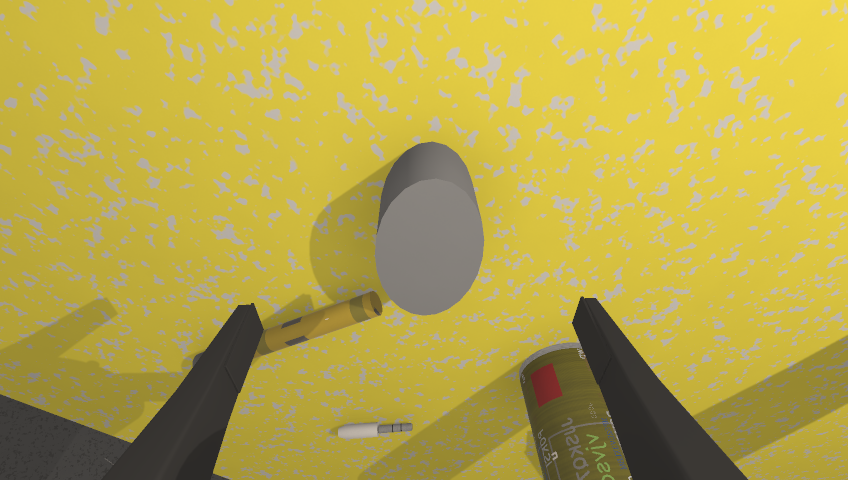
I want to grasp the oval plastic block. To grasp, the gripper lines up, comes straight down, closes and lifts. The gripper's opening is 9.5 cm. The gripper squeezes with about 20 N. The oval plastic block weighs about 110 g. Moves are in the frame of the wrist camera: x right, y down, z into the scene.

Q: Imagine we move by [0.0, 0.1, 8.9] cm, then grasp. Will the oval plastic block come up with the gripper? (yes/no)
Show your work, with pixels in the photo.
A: Open fingertips: [329, 286] and [510, 282]
Their height above the table: 3.1 cm
Way in: clear.
The fingers overlap it by 0.6 cm from their tips.
Width at the pads: 4.4 cm
Once gripped, the pads press on it about 20° from head-on.
Weight: about 110 g
Center of mass: [427, 233], 2.4 cm horizontally from the middle of where it's gripped
The pads can hold that.
Answer: yes
